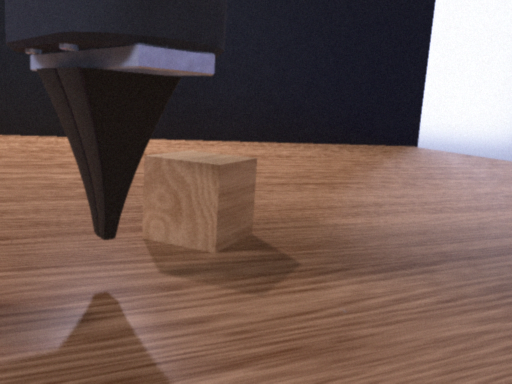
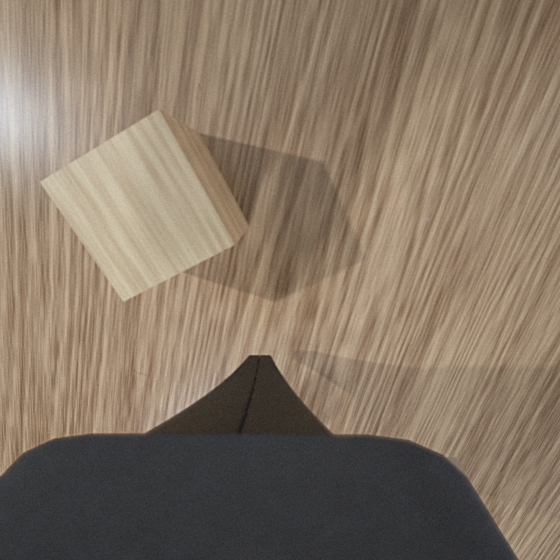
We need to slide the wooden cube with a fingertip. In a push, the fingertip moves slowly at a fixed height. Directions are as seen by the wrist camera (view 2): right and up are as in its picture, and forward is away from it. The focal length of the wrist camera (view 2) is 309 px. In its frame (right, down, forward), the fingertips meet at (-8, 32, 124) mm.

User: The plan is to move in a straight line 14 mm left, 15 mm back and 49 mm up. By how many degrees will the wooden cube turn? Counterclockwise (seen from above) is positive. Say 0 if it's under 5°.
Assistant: 11

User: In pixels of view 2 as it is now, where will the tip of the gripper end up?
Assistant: (217, 230)

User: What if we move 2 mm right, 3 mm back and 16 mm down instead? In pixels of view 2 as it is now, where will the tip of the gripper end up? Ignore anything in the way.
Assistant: (263, 400)

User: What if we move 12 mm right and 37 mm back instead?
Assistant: (295, 392)

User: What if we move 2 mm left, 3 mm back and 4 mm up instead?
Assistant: (253, 350)
